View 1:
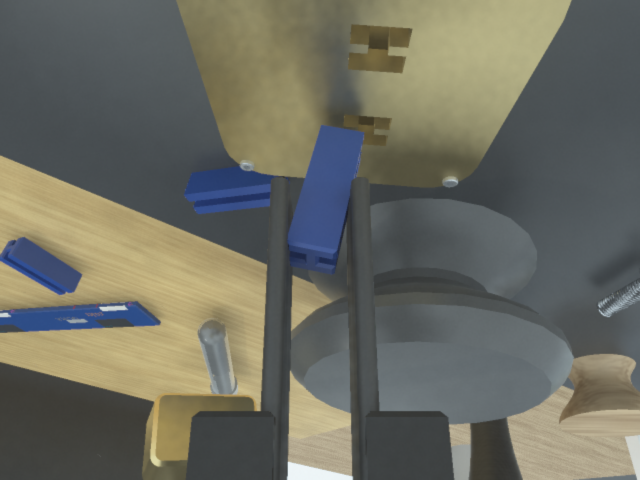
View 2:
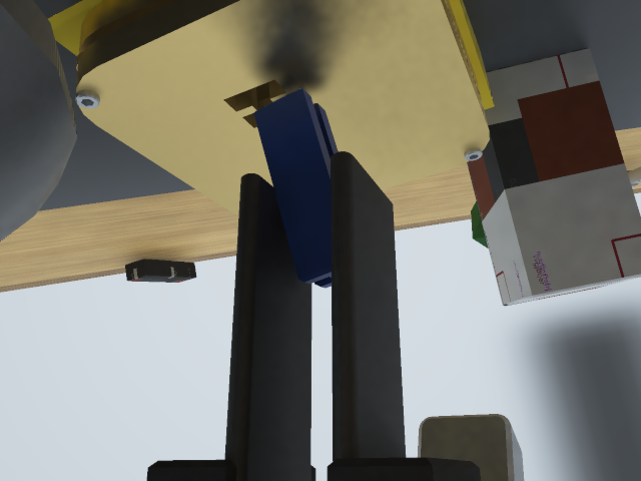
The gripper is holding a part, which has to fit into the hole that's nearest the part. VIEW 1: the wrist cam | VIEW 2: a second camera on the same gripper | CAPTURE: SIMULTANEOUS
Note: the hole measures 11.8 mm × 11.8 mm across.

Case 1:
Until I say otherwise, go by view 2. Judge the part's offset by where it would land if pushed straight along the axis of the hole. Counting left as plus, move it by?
5.1 mm
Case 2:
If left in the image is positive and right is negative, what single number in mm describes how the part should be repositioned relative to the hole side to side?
+5.1 mm
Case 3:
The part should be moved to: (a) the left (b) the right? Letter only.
a
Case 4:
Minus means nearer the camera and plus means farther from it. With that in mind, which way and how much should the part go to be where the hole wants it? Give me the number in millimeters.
+3.2 mm
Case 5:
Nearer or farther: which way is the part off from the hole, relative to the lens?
Nearer
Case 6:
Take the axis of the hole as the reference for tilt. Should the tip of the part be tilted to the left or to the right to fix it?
The tip should be tilted to the right.
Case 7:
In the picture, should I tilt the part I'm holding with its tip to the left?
No
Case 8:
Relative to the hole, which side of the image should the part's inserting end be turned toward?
Right
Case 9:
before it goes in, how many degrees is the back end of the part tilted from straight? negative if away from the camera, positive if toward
-4°
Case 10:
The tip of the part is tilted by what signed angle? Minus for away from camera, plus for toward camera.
+4°
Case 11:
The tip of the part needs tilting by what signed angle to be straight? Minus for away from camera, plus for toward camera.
-4°
